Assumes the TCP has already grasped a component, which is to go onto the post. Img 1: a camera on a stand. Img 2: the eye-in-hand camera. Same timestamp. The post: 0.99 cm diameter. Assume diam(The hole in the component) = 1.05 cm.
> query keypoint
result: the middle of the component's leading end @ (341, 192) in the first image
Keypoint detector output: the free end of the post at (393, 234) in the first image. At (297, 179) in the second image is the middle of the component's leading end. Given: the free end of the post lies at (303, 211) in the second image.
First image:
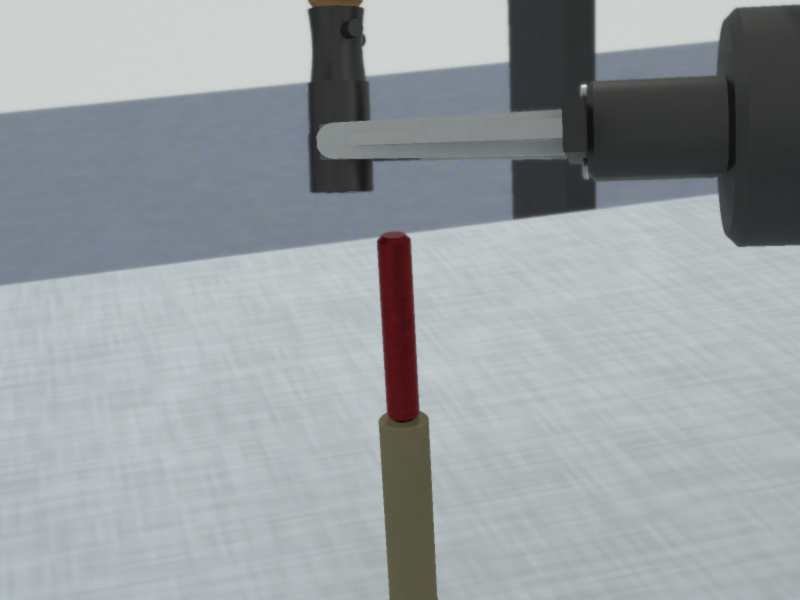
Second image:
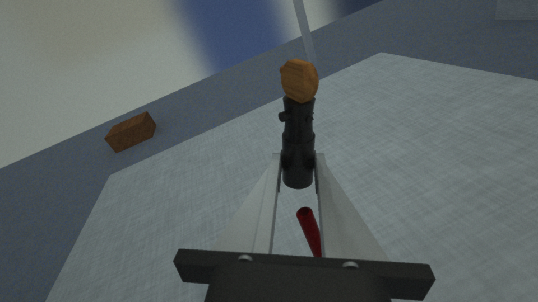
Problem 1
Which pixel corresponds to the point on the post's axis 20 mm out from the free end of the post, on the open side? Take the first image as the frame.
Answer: (389, 167)
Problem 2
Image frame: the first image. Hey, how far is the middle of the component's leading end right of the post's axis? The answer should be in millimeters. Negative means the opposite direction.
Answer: -14.1
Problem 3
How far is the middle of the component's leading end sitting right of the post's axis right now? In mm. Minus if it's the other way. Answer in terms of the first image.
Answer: -14.1
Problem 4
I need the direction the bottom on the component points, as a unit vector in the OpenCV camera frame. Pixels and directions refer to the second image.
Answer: [0.05, 0.82, 0.56]
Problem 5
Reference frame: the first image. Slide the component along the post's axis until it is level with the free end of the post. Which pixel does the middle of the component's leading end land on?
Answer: (344, 235)
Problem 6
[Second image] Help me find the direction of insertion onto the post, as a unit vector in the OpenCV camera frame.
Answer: [0.33, 0.78, 0.52]
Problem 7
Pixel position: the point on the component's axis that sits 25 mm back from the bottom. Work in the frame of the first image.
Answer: (339, 104)
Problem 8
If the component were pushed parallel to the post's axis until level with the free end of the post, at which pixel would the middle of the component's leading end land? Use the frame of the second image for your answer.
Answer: (303, 193)
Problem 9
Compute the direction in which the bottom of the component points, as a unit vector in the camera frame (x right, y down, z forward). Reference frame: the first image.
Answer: [0.03, 1.00, 0.06]
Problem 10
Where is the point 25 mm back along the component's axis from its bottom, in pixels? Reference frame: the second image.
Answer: (298, 144)
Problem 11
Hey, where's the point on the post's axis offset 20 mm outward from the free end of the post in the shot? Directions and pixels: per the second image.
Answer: (293, 187)
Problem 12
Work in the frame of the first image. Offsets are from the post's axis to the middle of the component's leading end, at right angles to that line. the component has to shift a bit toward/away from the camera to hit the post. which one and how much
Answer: toward, 2.4 mm
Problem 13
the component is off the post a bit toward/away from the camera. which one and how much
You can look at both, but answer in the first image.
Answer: away, 2.4 mm
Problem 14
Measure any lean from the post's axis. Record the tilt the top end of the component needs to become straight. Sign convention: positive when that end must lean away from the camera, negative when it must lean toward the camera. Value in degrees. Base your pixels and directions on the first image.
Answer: -16°
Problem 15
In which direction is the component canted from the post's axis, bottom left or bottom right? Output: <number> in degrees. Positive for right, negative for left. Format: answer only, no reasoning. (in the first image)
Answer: -2
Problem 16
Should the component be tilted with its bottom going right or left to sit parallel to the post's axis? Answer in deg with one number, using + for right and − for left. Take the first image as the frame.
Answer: +2
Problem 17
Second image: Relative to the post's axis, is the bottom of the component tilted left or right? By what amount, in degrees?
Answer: left, 16°
